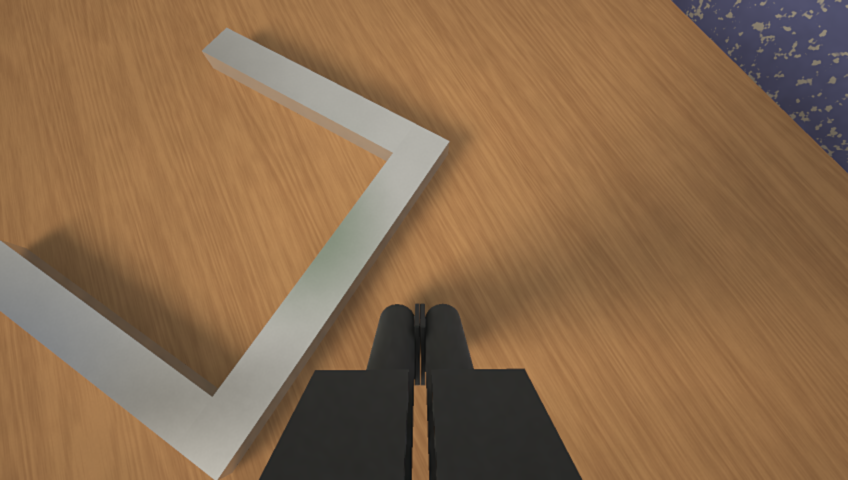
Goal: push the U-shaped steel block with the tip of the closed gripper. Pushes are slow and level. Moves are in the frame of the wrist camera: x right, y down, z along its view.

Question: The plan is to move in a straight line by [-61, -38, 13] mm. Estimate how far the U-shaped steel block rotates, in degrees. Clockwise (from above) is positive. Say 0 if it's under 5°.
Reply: 0
